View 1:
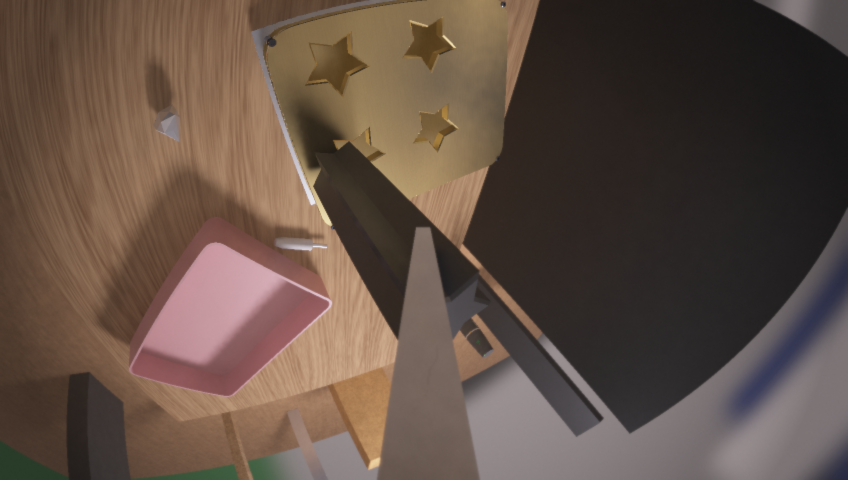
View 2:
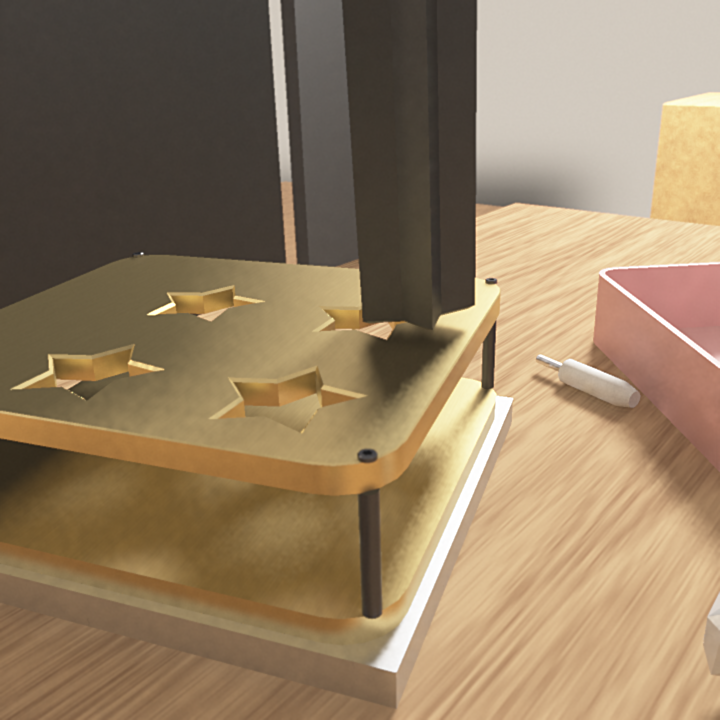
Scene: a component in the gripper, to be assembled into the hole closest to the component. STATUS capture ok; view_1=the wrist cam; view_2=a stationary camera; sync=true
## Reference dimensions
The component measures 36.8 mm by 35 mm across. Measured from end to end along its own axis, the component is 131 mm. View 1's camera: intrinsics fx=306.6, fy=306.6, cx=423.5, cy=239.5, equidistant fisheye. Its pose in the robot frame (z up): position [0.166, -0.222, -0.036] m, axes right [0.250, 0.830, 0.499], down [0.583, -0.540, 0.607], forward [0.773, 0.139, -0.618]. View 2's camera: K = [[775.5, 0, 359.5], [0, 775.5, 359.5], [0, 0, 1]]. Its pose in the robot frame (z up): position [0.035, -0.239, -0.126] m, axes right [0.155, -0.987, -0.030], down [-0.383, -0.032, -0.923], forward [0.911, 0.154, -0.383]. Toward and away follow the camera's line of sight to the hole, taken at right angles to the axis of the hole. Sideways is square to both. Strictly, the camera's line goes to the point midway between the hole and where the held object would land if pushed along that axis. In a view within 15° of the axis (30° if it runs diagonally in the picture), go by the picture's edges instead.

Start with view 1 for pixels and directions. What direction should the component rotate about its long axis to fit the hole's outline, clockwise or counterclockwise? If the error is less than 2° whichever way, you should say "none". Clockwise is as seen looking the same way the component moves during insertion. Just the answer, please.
Counterclockwise
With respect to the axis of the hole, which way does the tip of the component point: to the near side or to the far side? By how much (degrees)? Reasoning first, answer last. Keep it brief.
Tip at x=336, y=167
50 mm back along its center line: x=363, y=203
If it were straight, that would be at x=364, y=209
The difference has a component of 5.2 px to the near side
At about 1.48 px/mm, that's 5.2 / 1.48 = 3.5 mm
Its back end leans asin(3.5 / 50) = 4° that way, so its tip points to the far side
Answer: Far side, 4°
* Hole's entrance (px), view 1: x=357, y=155
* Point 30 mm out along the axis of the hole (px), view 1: x=374, y=176
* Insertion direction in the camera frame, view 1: [-0.50, -0.61, 0.62]
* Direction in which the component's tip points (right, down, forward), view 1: [-0.50, -0.55, 0.67]
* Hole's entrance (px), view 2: x=367, y=317
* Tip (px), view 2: x=414, y=310
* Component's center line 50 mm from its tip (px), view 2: x=409, y=151
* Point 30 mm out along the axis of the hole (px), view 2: x=365, y=227
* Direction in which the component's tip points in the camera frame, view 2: [0.06, 0.89, 0.45]
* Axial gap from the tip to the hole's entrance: 3.9 mm
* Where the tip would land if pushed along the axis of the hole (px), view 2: x=414, y=321
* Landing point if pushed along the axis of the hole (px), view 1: x=335, y=165
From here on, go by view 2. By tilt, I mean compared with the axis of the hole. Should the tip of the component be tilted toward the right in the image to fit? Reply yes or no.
no
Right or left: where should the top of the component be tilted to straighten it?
right
